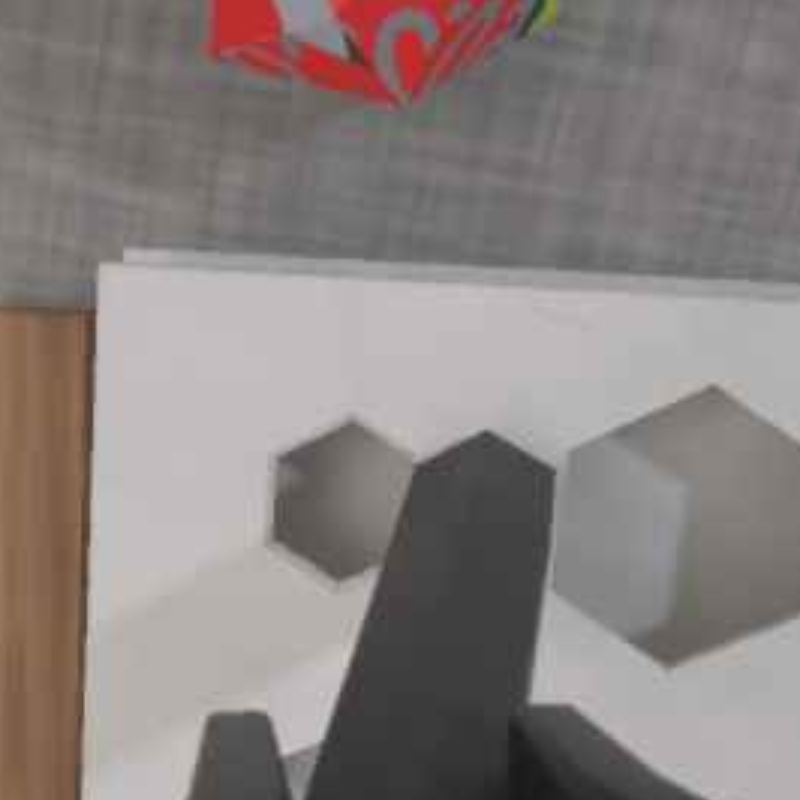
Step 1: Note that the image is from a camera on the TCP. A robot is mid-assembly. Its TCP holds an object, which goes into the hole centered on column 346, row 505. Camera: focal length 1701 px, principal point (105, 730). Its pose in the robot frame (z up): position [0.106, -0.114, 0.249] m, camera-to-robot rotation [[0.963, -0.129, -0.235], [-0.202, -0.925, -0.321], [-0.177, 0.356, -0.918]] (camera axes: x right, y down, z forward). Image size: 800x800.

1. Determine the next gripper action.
Tilt the object's back end 6 degrees right and 8 degrees up in the image, pivoting on its tip. Turn it 4 degrees clockwise, as seen from its back end. Move the object 16.7 mm left and 1.5 mm down in the image. Then slide it straight in.

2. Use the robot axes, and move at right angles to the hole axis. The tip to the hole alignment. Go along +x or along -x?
-x

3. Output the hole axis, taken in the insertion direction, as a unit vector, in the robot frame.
[0.00, 0.00, -1.00]

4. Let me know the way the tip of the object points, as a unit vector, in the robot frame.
[0.13, 0.12, -0.98]
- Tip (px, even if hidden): (484, 502)
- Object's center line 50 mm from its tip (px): (440, 691)
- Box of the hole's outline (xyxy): [271, 426, 423, 582]
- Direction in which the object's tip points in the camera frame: [0.27, -0.48, 0.83]

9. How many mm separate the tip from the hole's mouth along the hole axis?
Unclear when looking along the axis: probably 0 to 7 mm. A look from the side would settle it.
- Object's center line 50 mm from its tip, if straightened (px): (498, 624)
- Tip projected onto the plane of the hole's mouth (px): (483, 499)
